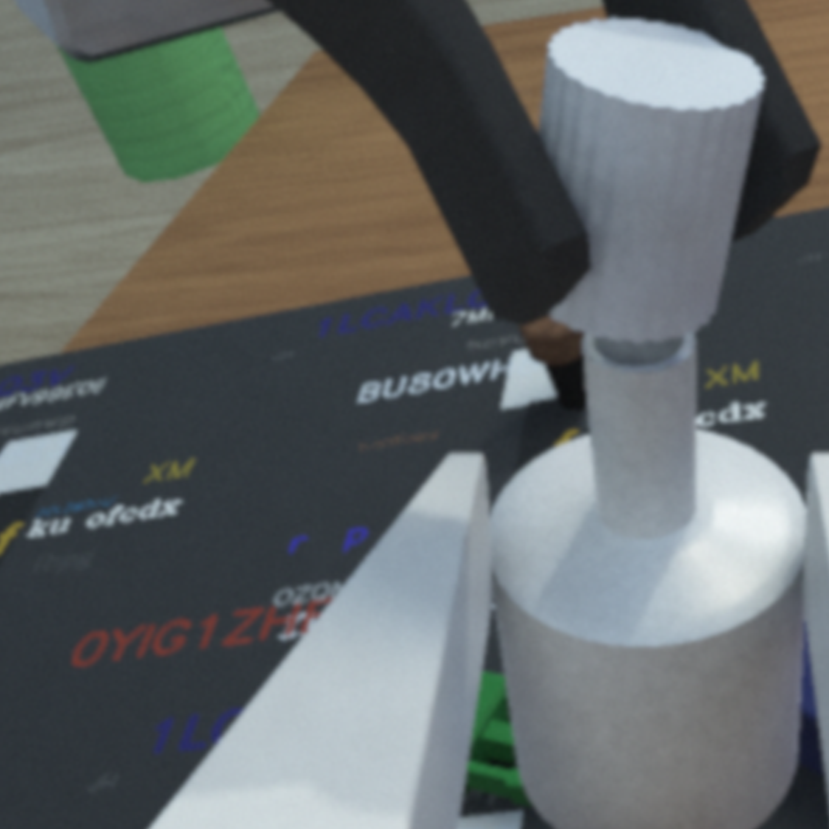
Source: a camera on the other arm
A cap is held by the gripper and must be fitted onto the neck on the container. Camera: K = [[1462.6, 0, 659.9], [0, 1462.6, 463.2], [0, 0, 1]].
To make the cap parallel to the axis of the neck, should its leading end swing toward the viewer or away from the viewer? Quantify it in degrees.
3 deg away
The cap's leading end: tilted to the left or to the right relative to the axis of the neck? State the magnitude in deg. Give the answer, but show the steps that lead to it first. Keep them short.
Leading end at x=619, y=287
20 mm back along its center line: x=656, y=63
If it were straight, that would be at x=607, y=66
The difference has a component of 49.0 px to the right
At about 13.12 px/mm, that's 49.0 / 13.12 = 3.7 mm
Its tail end leans asin(3.7 / 20) = 11° that way, so its leading end points to the left
So: 11 deg left
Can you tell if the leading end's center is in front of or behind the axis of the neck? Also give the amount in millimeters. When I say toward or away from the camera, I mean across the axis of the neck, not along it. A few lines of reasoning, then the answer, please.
Leading end at x=619, y=287, neck at x=638, y=338
Gap along the axis ≈ 7.7 mm
Pushed straight on, it lands at x=623, y=361
Its miss has a component of 21.6 px toward the viewer
Scale that way ≈ 6.6 px/mm
Offset = 21.6 / 6.6 = 3.3 mm
So: 3.3 mm in front
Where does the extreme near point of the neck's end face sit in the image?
x=640, y=372
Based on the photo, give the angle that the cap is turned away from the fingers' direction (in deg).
53
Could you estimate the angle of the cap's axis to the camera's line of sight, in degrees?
60
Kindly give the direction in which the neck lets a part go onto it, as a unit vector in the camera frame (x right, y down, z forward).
[0.03, 0.76, 0.65]
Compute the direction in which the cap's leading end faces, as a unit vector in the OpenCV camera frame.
[-0.16, 0.79, 0.60]
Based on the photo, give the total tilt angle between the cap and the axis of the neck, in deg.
11
